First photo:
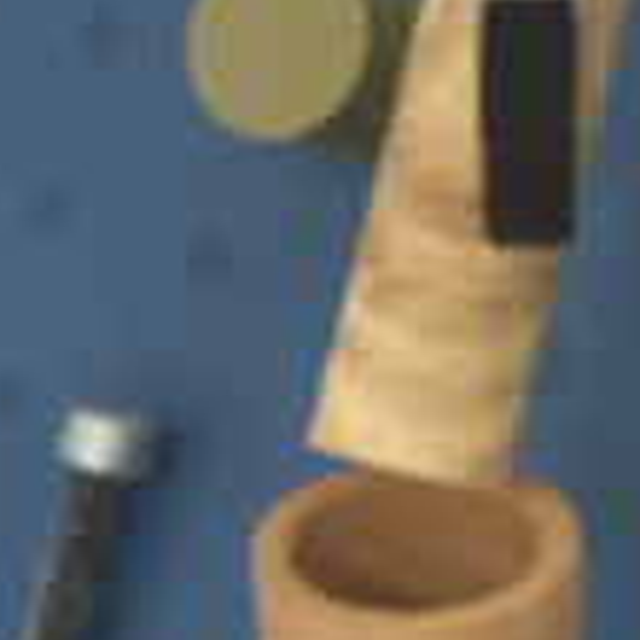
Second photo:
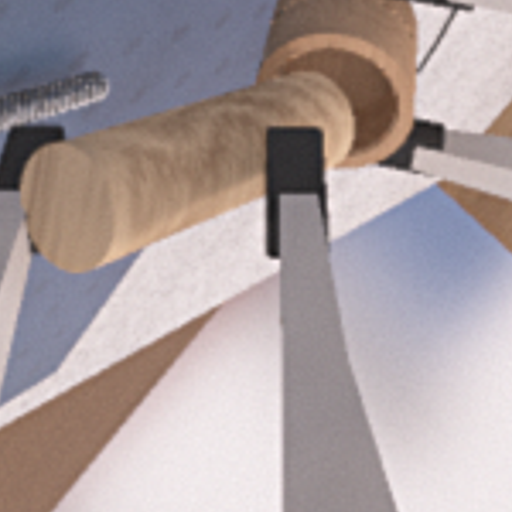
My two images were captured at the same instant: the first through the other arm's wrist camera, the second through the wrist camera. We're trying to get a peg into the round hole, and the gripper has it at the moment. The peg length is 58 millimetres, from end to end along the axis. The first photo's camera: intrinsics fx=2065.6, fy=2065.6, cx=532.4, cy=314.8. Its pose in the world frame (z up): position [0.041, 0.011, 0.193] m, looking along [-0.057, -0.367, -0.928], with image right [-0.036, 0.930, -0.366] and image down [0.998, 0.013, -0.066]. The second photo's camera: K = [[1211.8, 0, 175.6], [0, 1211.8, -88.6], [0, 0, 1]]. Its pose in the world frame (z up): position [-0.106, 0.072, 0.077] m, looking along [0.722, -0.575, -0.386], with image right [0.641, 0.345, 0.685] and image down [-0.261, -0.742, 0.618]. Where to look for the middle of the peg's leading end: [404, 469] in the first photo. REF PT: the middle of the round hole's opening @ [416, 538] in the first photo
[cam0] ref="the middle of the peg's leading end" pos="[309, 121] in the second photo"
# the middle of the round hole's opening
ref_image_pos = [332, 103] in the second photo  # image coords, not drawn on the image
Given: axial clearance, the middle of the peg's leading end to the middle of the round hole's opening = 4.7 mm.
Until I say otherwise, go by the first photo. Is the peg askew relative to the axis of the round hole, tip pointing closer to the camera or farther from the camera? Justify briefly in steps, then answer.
If it were straight, the peg would be seen about 60° from end-on
It's seen about 89° from end-on
Its tail end leans 89 - 60 = 29° farther from the camera, so its tip points closer to the camera
Answer: Closer

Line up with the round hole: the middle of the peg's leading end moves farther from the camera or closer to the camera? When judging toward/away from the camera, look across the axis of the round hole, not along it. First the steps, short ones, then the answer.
The first photo: tip at [404, 469], round hole at [416, 538]
The second photo: tip at [309, 121], round hole at [332, 103]
Let g be the gap along the axis, d the offset away from the first photo's camera, and s the offset to the right in the first photo
s ≈ -0.7 mm
In the first photo it looks 5.8 mm out along the axis: 0.85 g + 0.52 d = 5.8
In the second photo it looks -3.3 mm across the axis (right is positive): -0.99 d - 0.1 s = -3.3
Solving: g = 4.7 mm, d = 3.4 mm
Answer: Closer

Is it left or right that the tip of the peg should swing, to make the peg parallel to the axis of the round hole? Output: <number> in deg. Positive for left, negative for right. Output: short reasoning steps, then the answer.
Tip at [404, 469]
20 mm back along its center line: [464, 238]
If it were straight, that would be at [393, 249]
The difference has a component of 72.6 px right
At about 12.24 px/mm, that's 72.6 / 12.24 = 5.9 mm
Its tail end leans asin(5.9 / 20) = 17° that way, so its tip points left
Answer: -17

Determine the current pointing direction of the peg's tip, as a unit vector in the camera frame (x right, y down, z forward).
[-0.25, 0.97, -0.07]

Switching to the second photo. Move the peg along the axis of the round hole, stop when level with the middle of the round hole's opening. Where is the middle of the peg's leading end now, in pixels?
[312, 105]

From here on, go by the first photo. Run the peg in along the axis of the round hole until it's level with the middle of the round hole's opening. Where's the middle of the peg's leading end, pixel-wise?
[407, 517]

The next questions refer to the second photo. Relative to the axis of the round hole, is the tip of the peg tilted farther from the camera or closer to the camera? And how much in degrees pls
Farther, 16°

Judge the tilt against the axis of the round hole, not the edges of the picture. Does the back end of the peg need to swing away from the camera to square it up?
Yes
